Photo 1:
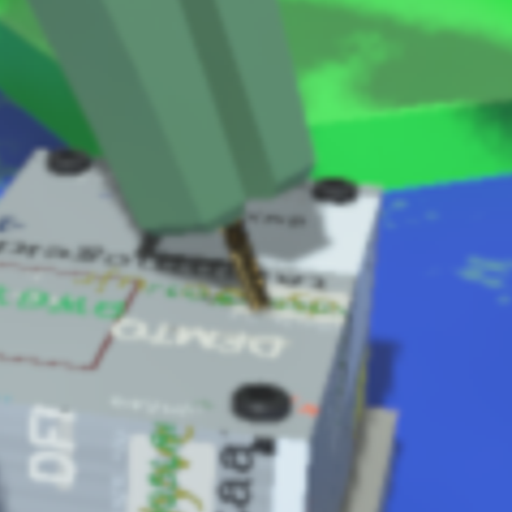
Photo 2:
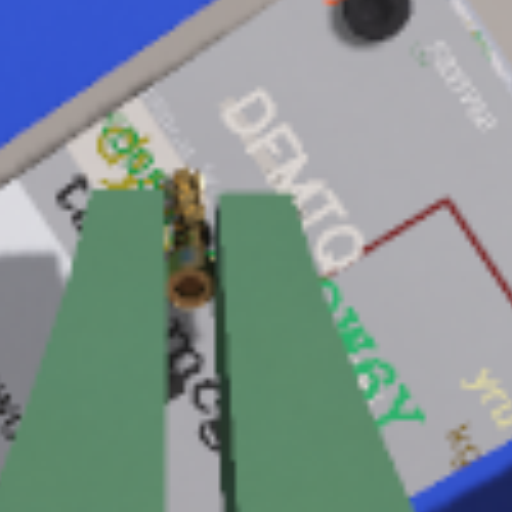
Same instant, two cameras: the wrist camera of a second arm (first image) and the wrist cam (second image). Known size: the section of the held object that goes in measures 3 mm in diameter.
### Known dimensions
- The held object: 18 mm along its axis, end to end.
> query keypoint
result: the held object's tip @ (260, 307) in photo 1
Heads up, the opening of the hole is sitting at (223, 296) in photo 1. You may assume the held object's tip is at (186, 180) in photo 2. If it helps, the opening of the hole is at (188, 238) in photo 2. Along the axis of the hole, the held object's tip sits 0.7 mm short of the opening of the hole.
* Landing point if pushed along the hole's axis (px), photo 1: (260, 313)
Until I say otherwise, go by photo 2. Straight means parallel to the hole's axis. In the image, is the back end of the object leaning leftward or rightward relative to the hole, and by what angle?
Rightward, 10°
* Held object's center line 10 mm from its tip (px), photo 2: (188, 237)
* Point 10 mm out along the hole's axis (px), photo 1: (228, 213)
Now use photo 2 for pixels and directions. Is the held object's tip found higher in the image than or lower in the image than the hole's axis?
Higher
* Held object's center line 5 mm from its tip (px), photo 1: (246, 265)
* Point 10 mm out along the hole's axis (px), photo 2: (169, 259)
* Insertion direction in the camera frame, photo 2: [0.21, -0.17, 0.96]
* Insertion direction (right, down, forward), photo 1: [-0.03, 0.92, 0.39]
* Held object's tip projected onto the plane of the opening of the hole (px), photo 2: (188, 179)
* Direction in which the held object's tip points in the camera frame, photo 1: [0.34, 0.91, 0.22]
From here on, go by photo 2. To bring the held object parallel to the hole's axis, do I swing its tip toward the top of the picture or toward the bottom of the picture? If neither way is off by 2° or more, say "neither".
Down
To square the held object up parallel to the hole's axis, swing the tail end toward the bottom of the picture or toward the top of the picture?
Up
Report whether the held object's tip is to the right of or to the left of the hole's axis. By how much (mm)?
0.1 mm left
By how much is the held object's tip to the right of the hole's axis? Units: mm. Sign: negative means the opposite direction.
-0.1
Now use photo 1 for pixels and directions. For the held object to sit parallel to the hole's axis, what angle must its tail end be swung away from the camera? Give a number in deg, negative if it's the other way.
-8
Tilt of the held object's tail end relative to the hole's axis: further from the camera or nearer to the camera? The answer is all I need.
Further
